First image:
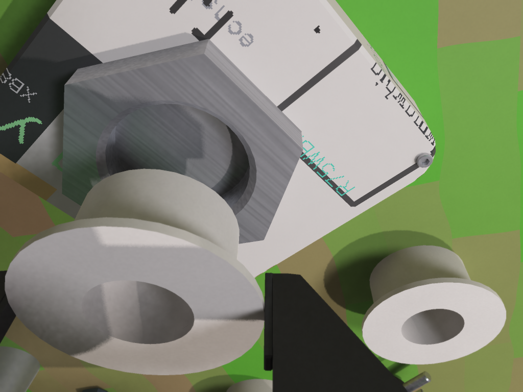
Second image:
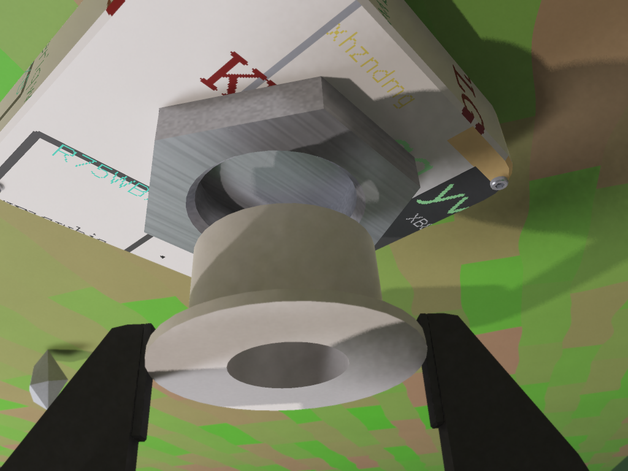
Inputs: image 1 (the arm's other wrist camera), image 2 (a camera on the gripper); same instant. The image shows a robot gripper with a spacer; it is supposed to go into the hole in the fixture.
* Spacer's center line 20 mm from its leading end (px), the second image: (288, 354)
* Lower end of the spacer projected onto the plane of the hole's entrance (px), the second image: (283, 197)
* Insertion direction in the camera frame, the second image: [-0.05, -0.84, 0.54]
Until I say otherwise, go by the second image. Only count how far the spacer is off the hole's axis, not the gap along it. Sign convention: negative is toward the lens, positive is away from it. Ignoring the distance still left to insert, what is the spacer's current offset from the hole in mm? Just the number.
-5.0
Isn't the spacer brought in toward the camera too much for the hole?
Yes
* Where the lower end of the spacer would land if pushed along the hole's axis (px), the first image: (173, 188)
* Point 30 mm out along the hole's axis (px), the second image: (278, 338)
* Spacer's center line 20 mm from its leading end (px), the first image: (141, 304)
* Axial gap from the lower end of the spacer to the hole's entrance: 15.5 mm
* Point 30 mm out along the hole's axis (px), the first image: (151, 263)
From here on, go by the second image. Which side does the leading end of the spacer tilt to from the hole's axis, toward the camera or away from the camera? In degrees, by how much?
Away, 2°
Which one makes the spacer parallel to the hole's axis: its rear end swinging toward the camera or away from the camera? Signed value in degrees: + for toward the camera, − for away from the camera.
-2
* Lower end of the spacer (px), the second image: (285, 259)
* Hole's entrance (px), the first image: (177, 172)
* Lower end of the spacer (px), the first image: (161, 230)
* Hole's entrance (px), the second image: (276, 210)
